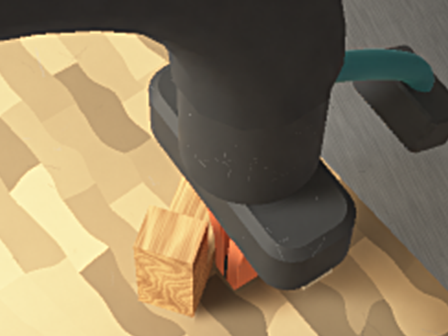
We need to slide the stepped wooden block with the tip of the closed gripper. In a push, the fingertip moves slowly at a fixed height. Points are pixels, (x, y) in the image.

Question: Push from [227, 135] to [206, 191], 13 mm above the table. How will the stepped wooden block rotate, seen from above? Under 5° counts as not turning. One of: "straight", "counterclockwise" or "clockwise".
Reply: straight
